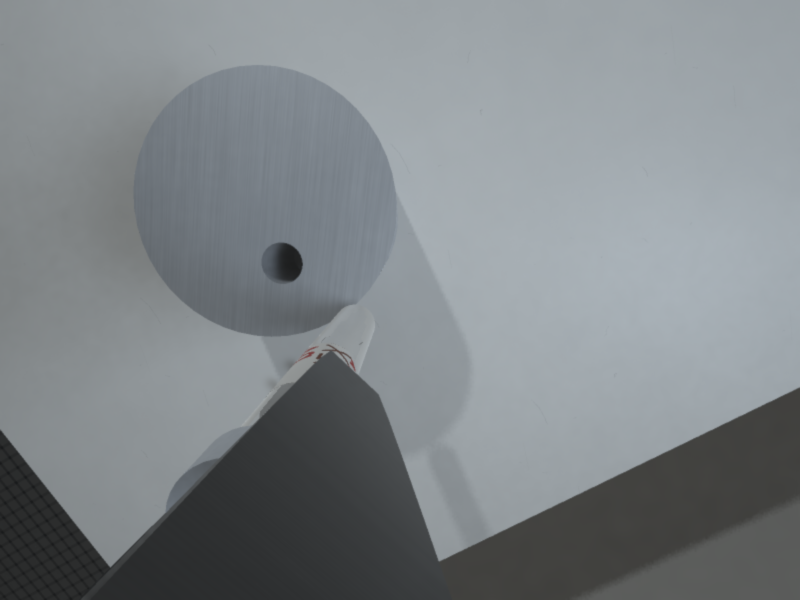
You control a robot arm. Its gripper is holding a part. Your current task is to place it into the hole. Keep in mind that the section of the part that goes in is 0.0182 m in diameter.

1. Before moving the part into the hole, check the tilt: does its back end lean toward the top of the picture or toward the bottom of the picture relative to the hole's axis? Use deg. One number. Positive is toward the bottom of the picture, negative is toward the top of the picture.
1
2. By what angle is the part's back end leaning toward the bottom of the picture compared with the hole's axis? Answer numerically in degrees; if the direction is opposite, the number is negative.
1
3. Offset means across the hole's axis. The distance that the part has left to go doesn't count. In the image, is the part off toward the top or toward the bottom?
Bottom
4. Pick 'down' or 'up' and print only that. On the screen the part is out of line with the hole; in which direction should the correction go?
up
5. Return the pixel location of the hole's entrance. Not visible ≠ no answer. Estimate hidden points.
[282, 263]
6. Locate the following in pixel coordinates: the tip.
[355, 323]
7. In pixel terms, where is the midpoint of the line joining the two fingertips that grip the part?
[291, 432]
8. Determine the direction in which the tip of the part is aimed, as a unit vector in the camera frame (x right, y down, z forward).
[0.04, -0.19, 0.98]
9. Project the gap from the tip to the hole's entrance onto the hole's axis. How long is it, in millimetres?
2 mm
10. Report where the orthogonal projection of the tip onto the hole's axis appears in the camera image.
[280, 263]
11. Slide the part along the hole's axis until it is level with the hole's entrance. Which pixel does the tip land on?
[355, 322]
